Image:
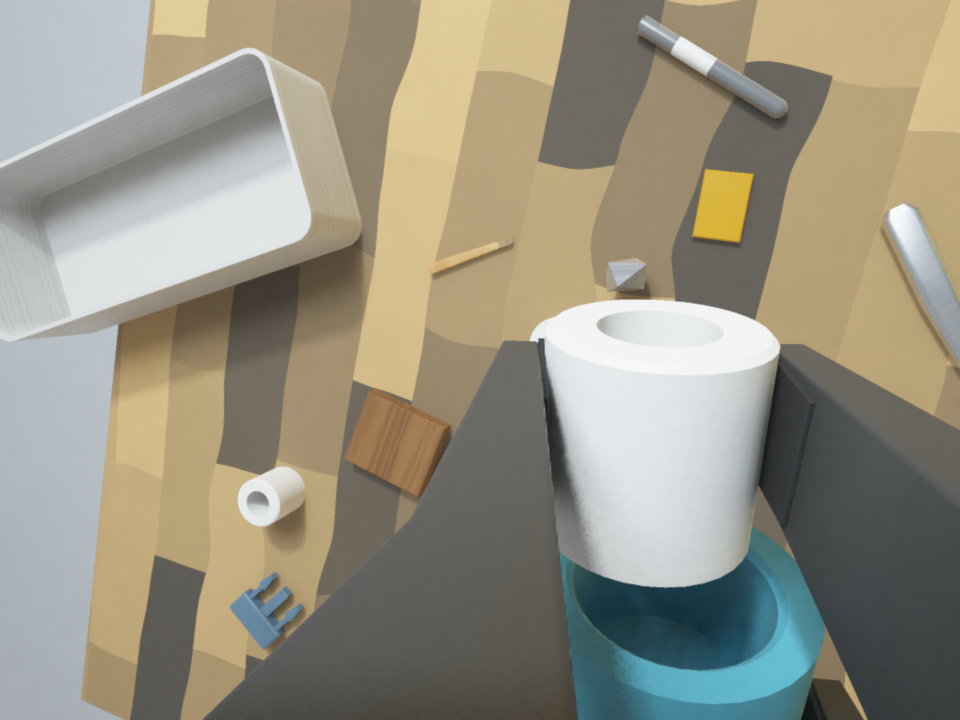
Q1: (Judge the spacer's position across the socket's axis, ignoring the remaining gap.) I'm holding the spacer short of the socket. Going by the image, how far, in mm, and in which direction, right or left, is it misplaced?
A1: 5.4 mm, left

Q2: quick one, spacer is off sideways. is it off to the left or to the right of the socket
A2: to the left

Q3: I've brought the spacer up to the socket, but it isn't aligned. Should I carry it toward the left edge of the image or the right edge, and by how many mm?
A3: The right edge, 5.4 mm

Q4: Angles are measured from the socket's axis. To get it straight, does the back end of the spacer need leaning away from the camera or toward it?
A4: Toward the camera

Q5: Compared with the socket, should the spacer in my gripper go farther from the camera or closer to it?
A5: It should go farther from the camera.
